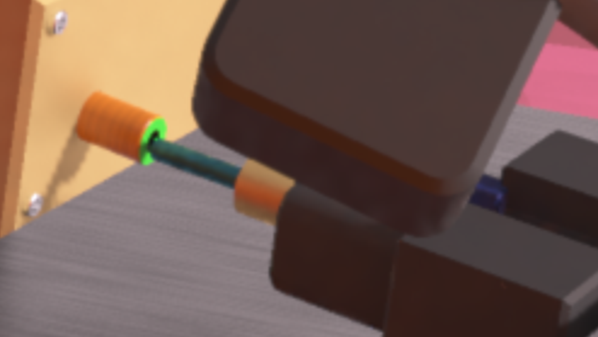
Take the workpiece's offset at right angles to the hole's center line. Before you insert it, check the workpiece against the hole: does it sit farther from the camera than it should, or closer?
Closer
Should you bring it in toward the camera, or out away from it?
Out away from it
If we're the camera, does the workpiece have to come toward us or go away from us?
away from us
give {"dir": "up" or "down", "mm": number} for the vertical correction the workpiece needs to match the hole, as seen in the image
{"dir": "up", "mm": 1.0}
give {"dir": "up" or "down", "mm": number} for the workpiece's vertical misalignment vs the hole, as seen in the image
{"dir": "down", "mm": 1.0}
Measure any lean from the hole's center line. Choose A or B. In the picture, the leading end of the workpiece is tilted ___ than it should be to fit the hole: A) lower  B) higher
A
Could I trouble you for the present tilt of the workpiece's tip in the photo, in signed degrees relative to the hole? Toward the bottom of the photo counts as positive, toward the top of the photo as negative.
+2°
